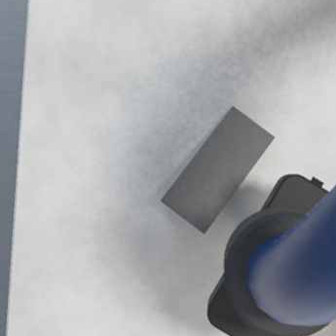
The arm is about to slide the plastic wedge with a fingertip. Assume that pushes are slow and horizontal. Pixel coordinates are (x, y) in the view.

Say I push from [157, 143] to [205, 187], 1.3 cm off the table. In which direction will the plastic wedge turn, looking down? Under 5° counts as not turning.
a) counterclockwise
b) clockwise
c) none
a
